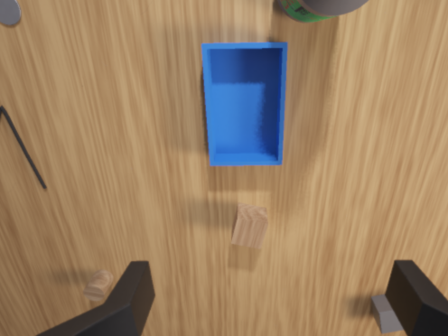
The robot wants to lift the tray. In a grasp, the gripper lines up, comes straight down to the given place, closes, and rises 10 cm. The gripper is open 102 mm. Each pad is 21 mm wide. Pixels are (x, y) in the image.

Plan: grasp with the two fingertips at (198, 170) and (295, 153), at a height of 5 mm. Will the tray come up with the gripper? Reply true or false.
false
